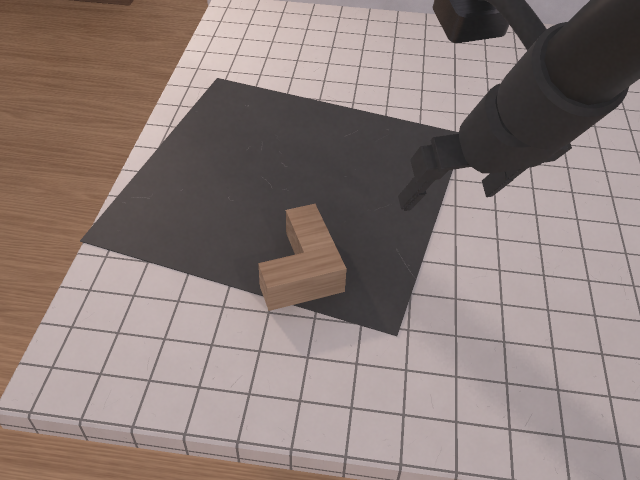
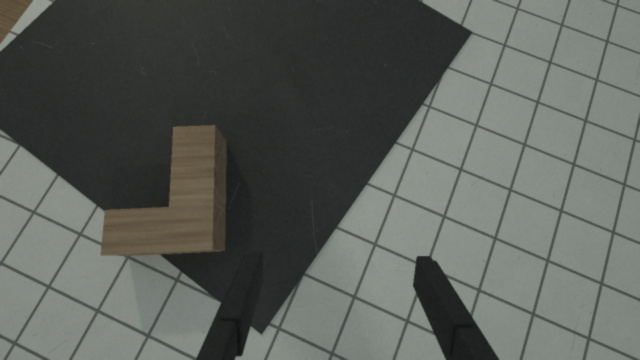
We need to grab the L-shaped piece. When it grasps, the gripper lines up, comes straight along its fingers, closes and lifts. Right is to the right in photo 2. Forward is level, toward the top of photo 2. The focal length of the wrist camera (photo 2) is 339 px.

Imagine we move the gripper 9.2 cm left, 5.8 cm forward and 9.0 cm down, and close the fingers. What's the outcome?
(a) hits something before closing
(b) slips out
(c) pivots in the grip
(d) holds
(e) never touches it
d

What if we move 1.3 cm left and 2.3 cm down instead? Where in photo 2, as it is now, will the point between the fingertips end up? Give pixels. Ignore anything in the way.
(309, 268)

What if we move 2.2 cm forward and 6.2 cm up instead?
(354, 185)

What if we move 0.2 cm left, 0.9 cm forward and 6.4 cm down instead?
(328, 251)

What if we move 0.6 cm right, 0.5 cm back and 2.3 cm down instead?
(348, 279)

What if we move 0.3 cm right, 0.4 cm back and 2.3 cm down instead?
(341, 276)

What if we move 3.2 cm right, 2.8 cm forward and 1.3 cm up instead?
(419, 196)

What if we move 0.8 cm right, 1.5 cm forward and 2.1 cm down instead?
(352, 235)
